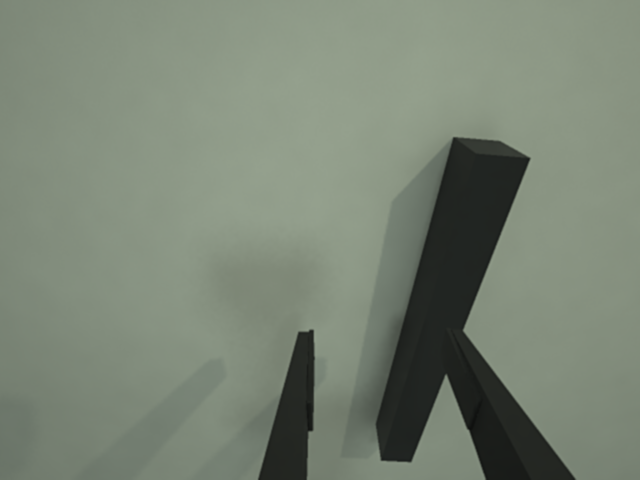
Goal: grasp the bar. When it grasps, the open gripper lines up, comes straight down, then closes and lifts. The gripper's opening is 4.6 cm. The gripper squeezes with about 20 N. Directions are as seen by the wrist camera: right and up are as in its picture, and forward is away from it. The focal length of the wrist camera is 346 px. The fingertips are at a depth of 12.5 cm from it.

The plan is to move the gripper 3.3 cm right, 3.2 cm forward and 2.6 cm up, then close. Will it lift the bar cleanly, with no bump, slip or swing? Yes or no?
Yes

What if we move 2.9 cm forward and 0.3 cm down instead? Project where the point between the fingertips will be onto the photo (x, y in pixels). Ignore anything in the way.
[367, 329]

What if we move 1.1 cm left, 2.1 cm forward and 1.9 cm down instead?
[344, 372]
